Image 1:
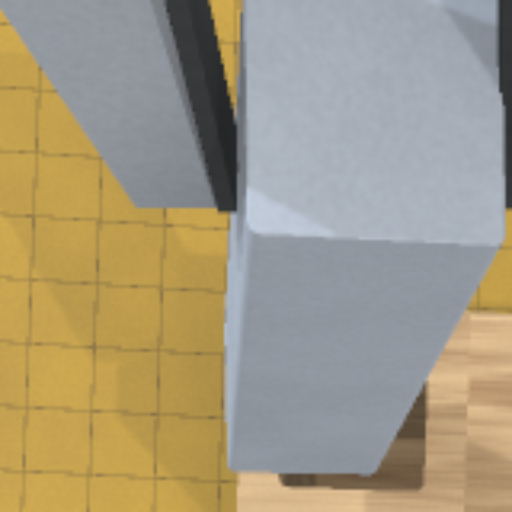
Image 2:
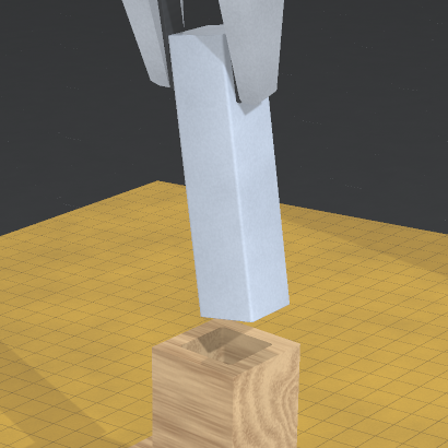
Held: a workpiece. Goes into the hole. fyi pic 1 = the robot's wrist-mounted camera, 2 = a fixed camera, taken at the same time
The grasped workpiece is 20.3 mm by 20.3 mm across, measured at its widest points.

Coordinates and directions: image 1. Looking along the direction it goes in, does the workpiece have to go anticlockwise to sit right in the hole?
No

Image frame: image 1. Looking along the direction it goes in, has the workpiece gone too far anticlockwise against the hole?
Yes

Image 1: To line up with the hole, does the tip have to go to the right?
yes

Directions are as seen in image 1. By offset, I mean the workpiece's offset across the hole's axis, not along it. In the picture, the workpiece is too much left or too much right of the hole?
Too much left

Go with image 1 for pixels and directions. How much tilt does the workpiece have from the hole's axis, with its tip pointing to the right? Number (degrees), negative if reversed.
-9

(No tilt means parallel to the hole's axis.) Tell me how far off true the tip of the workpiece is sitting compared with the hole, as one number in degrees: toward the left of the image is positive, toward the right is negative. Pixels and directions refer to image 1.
9°

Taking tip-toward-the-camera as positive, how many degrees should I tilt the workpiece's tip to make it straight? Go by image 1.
4 degrees

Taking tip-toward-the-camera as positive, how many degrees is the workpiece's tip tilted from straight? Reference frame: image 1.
-4 degrees

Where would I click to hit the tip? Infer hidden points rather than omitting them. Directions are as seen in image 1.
(301, 399)

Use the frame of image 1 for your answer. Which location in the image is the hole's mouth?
(353, 417)

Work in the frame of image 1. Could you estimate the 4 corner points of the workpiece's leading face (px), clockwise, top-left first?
(224, 322), (374, 327), (377, 474), (227, 472)

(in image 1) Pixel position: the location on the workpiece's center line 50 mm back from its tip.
(334, 272)

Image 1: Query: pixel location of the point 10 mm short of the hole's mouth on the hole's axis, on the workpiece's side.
(349, 398)

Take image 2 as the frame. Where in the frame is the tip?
(245, 310)

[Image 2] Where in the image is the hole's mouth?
(226, 345)

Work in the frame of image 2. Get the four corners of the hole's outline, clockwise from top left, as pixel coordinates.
(178, 346), (222, 326), (273, 344), (230, 365)

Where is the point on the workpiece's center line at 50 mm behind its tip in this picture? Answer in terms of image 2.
(228, 151)

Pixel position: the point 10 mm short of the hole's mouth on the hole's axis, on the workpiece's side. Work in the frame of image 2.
(226, 315)

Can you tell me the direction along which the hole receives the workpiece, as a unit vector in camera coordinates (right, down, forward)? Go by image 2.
[-0.01, 0.93, 0.37]

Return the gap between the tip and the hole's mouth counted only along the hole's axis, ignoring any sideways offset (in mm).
13 mm

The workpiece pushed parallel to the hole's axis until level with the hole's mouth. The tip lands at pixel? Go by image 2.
(244, 349)

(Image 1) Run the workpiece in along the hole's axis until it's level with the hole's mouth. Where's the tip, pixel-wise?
(310, 425)
